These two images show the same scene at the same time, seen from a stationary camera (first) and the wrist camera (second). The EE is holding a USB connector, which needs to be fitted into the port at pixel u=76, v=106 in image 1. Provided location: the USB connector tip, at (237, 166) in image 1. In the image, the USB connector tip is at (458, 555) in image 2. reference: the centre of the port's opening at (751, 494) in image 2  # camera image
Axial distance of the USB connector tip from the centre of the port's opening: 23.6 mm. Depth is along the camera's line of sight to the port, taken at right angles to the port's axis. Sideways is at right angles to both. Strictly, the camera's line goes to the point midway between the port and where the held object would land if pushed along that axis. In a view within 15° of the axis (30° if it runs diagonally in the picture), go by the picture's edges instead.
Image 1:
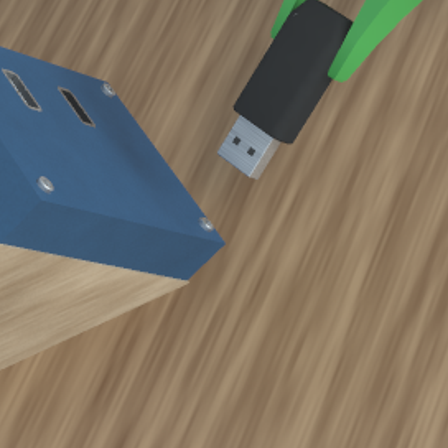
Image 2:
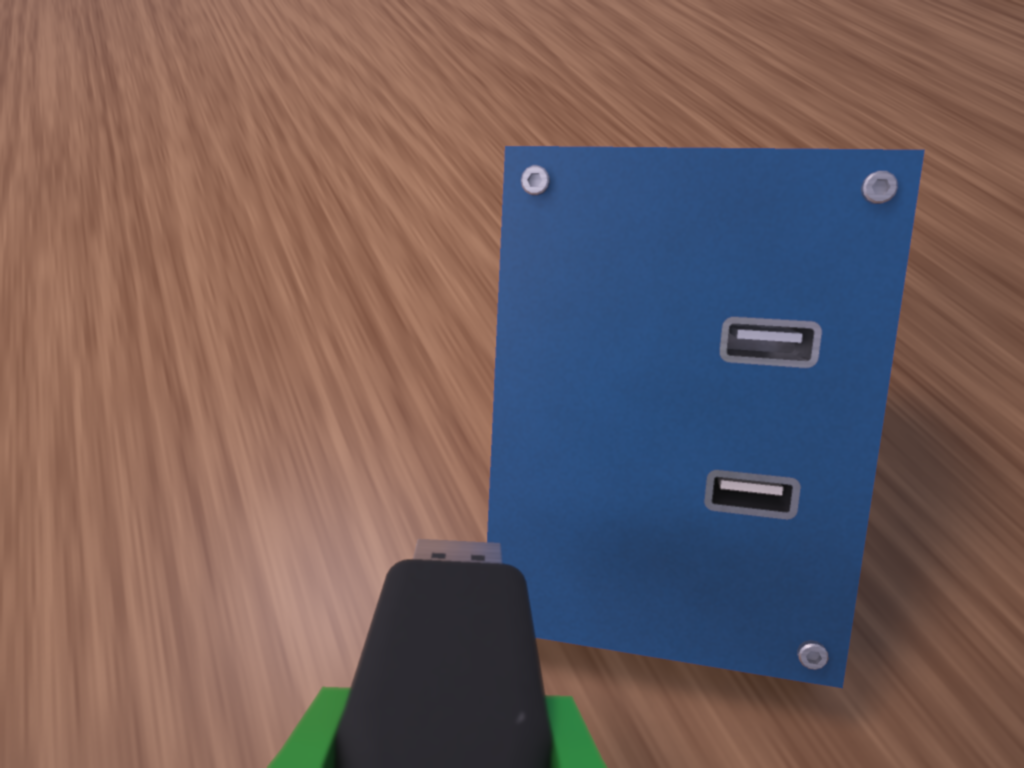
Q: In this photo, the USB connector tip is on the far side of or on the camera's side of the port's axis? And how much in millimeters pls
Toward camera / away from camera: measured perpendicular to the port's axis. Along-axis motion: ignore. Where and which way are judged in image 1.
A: 15.3 mm to the camera's side
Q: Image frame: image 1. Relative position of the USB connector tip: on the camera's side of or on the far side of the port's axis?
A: camera's side
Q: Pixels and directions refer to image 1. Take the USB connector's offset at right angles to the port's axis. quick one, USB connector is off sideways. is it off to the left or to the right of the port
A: to the right
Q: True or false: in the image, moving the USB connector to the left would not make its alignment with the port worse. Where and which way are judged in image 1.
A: True
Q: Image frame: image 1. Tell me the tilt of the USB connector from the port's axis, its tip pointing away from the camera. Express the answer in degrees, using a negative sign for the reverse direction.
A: -6.5
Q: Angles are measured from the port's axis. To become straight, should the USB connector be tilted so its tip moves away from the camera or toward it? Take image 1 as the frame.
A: It should be tilted so its tip moves away from the camera.
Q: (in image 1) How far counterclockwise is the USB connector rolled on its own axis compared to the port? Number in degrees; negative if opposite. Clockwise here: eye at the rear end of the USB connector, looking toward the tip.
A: -1.6
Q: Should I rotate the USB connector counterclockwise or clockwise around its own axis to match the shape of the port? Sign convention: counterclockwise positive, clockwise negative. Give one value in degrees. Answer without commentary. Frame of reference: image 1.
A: +1.6
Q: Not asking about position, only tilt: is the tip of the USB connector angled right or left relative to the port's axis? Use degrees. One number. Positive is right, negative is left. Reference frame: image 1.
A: +13.7
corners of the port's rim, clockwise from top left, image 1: (59, 89), (70, 92), (93, 124), (83, 121)
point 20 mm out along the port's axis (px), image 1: (126, 55)
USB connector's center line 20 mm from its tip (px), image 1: (278, 99)
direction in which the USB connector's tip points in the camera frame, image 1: [-0.47, 0.84, 0.25]
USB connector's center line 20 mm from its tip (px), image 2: (453, 629)
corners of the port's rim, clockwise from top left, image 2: (714, 476), (793, 484), (789, 513), (711, 503)
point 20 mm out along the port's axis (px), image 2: (774, 542)
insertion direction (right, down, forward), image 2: [0.21, -0.15, 0.97]
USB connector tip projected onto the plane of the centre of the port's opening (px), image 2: (496, 500)
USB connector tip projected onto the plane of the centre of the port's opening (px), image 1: (173, 227)
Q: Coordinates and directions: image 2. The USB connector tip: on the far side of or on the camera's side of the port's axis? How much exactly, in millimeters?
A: 8.8 mm to the far side
